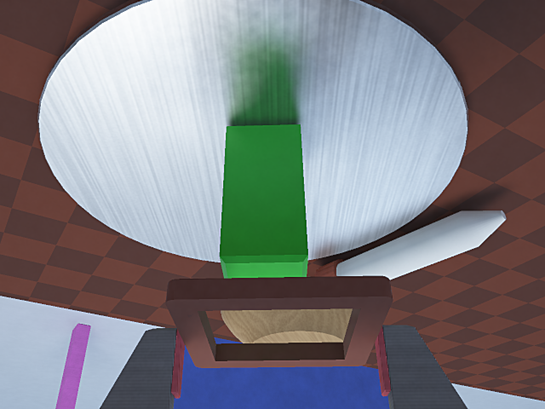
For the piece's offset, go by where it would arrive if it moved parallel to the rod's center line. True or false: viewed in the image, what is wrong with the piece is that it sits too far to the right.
True

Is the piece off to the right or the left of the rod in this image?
The right

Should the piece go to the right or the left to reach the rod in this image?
The left
